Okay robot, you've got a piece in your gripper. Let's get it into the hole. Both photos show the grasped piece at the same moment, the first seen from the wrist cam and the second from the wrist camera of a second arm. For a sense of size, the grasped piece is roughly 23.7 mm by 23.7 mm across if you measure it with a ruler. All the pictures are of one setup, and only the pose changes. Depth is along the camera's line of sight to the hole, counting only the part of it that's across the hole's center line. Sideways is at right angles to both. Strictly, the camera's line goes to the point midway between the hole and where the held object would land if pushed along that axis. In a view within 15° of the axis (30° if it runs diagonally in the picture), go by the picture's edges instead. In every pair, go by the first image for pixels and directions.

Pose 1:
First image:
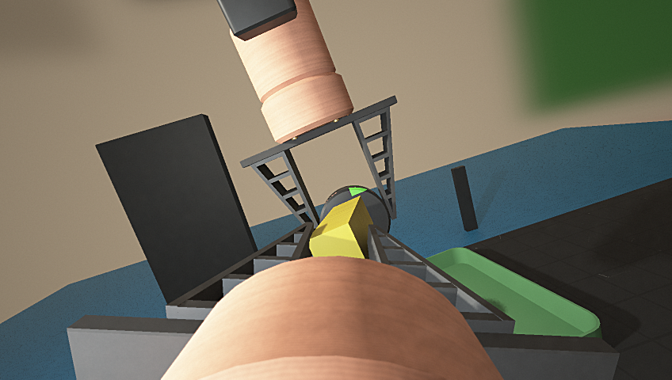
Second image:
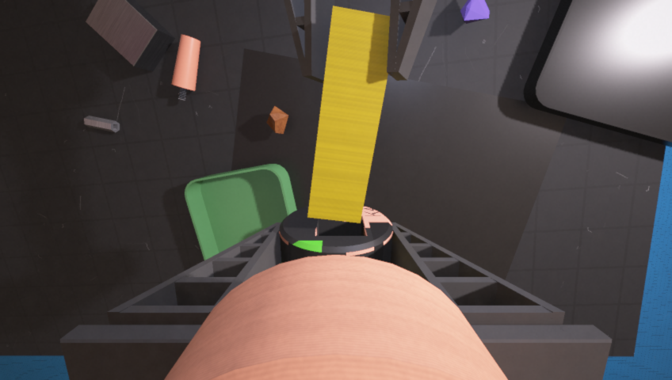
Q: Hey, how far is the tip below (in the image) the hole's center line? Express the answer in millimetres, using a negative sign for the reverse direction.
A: -5

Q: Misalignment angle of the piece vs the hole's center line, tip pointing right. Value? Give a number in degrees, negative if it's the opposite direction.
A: +7.8

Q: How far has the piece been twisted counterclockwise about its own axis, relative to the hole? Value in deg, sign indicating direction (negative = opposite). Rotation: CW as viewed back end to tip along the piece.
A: +2.8
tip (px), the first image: (353, 215)

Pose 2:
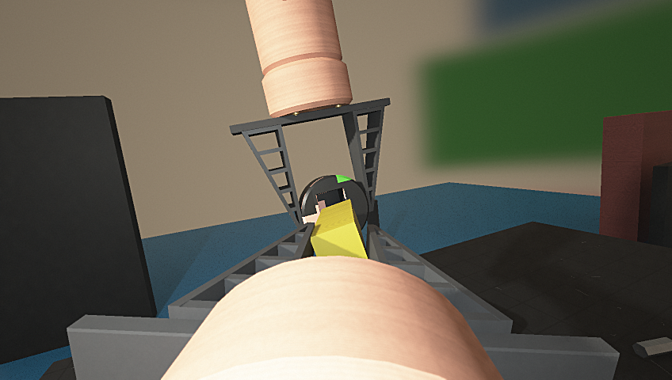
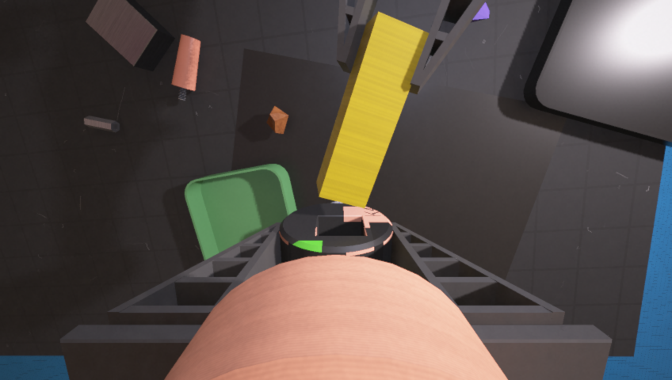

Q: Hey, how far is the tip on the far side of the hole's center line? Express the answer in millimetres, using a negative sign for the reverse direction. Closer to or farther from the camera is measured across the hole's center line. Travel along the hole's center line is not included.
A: +6

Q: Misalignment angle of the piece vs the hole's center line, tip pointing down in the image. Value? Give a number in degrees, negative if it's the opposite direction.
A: -10.3

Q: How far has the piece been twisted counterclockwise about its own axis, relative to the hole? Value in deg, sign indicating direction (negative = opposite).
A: +7.2
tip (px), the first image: (341, 217)

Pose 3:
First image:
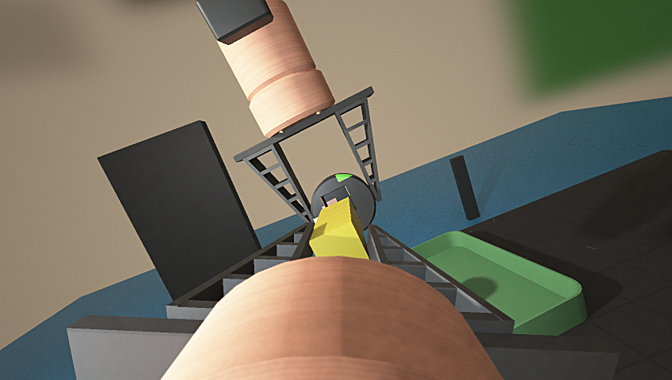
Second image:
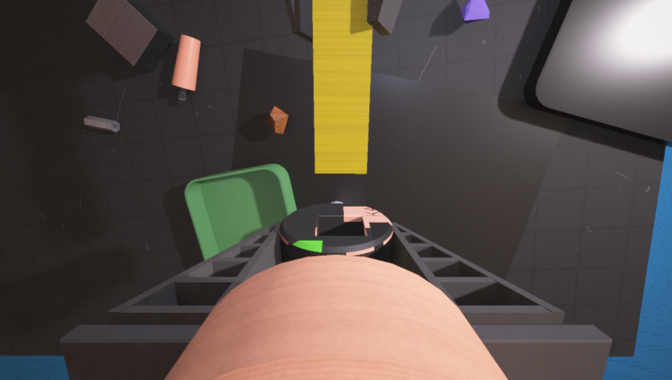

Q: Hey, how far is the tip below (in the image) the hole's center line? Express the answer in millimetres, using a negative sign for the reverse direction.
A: +6

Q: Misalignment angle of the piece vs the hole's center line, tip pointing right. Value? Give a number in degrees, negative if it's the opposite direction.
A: +0.1

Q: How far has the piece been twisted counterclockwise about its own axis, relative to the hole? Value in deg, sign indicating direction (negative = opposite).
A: -0.5
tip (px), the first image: (341, 216)

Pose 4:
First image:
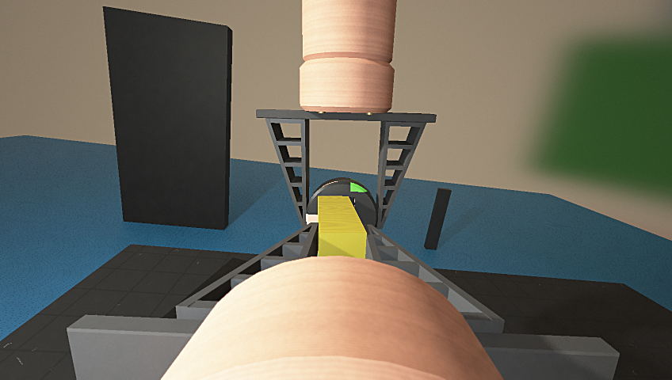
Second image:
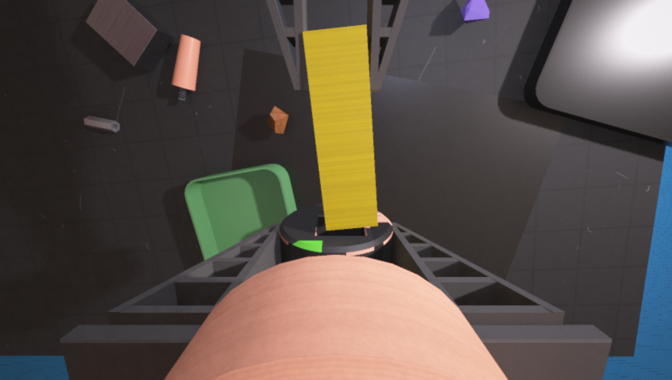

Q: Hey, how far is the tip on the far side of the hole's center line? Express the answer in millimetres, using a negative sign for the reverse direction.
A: -2

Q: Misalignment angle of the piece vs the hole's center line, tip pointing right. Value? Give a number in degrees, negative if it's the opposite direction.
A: -5.6

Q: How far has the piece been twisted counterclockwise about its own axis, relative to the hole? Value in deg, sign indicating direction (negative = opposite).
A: 0.0
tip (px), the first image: (332, 210)
